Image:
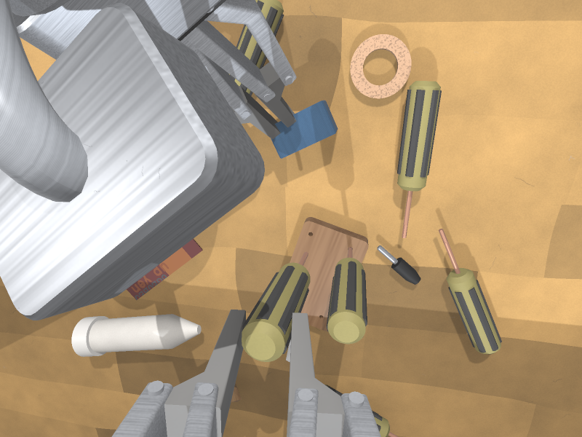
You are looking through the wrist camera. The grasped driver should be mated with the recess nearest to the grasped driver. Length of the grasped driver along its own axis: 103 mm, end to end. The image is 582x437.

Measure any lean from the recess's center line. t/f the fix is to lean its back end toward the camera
false
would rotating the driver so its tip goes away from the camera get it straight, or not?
no
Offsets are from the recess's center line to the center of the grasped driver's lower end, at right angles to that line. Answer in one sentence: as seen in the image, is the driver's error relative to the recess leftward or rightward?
Its error is rightward.
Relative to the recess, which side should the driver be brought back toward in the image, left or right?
Left
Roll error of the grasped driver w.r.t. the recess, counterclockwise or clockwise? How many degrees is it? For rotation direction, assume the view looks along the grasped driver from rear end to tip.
Can't tell exactly from this view: probably between 12.0° clockwise and 48.0° counterclockwise. A closer look or another angle would help.
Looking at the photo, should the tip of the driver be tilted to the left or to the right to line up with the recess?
To the left.
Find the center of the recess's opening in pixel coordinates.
(310, 234)
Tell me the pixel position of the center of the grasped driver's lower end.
(306, 253)
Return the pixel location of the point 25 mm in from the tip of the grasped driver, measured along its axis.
(298, 268)
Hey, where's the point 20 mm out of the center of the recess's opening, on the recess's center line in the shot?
(307, 244)
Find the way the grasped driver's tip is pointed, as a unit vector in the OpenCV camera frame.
[0.21, -0.26, 0.94]
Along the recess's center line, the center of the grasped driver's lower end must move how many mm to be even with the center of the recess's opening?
31.4 mm
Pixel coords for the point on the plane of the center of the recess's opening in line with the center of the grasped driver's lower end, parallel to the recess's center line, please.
(311, 236)
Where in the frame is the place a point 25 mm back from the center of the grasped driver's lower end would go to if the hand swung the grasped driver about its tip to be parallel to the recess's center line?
(300, 271)
